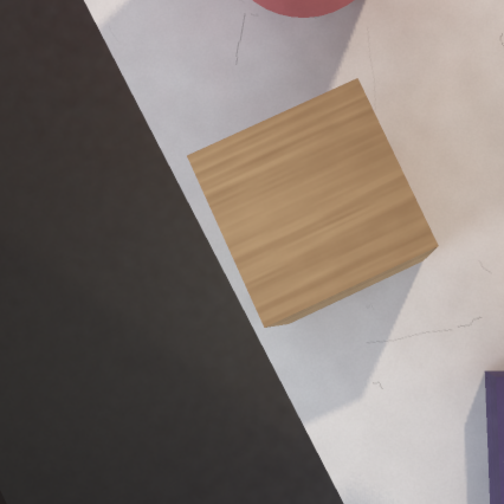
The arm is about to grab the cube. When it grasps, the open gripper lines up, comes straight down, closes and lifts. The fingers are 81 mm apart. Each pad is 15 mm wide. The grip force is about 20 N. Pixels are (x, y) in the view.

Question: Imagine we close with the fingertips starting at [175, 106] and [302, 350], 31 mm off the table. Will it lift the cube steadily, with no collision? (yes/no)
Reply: yes
